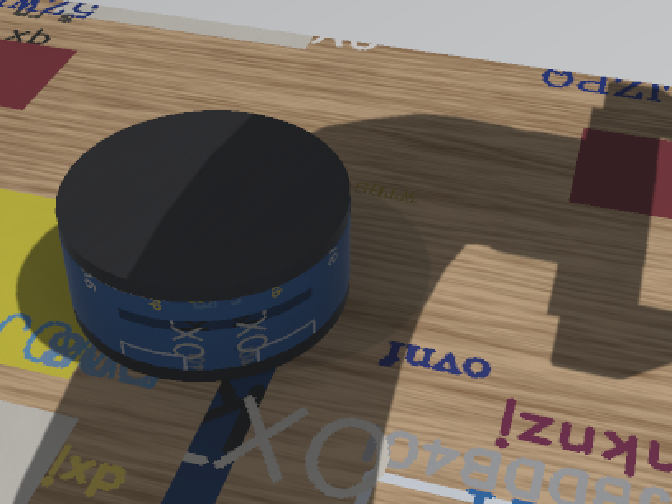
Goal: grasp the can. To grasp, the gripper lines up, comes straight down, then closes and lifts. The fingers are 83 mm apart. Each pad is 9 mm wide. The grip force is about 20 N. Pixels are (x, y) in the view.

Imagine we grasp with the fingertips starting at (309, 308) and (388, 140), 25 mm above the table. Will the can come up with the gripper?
No.
